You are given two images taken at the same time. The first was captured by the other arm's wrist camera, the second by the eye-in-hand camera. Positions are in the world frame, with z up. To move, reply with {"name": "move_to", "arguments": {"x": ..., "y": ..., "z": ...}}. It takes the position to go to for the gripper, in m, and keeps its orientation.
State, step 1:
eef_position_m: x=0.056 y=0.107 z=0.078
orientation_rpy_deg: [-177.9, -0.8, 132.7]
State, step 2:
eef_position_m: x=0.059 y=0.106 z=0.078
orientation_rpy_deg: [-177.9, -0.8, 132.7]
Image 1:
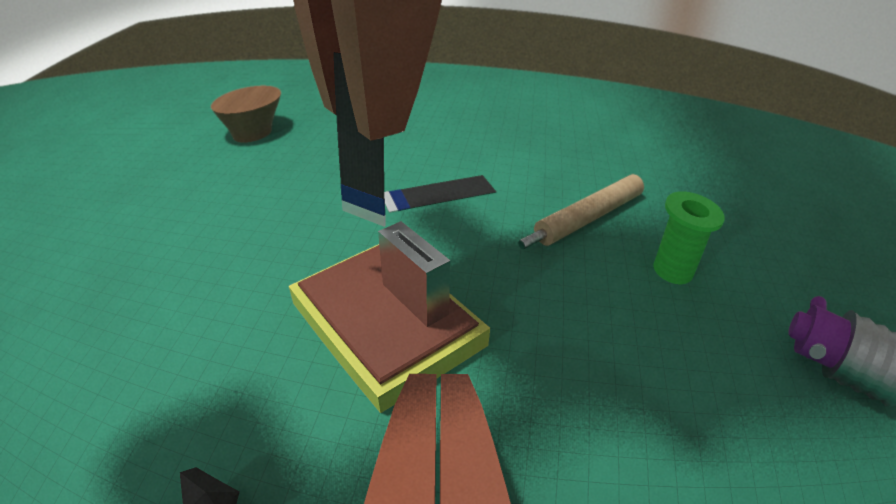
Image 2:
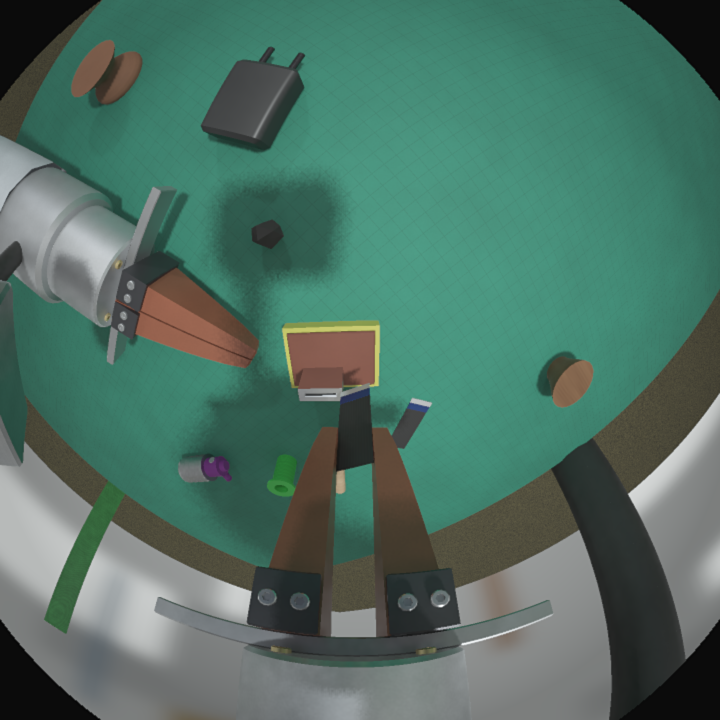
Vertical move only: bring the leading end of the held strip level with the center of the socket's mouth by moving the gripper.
{"name": "move_to", "arguments": {"x": 0.059, "y": 0.106, "z": 0.077}}
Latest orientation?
[-177.9, -0.8, 132.7]
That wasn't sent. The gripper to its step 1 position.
{"name": "move_to", "arguments": {"x": 0.056, "y": 0.107, "z": 0.078}}
